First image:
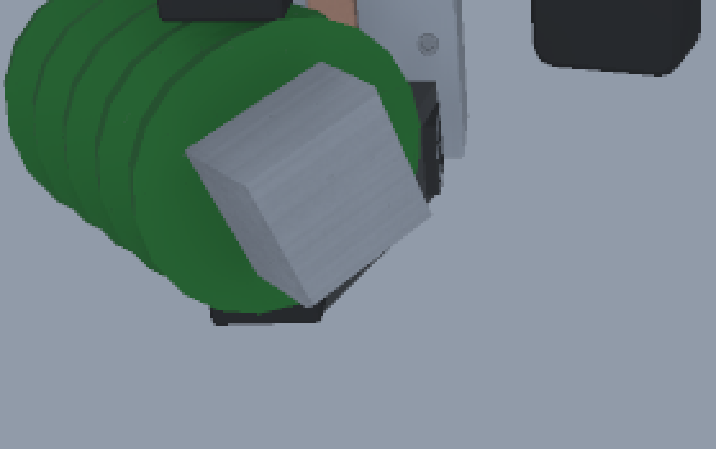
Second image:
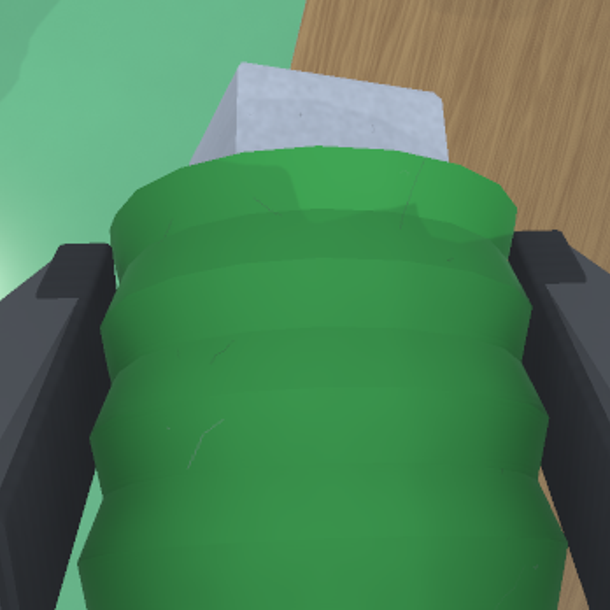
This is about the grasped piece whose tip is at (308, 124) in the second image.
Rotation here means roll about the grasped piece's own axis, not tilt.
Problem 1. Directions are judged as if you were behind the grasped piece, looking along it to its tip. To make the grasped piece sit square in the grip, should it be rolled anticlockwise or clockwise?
anticlockwise
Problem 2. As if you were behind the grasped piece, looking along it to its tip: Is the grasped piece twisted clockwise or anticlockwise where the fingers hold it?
clockwise
